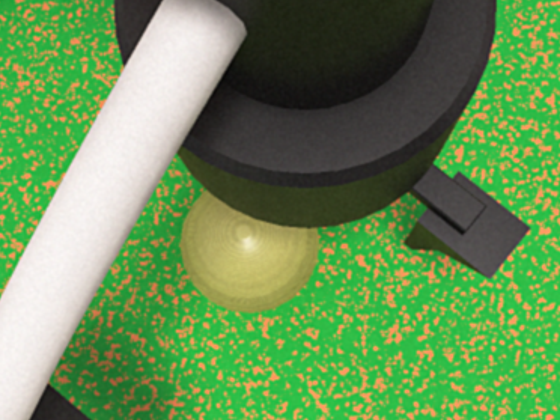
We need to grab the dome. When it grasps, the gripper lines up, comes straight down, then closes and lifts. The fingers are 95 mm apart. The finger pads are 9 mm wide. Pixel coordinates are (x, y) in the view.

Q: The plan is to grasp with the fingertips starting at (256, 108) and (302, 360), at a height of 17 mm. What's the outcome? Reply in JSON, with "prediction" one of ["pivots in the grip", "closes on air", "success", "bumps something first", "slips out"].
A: {"prediction": "slips out"}
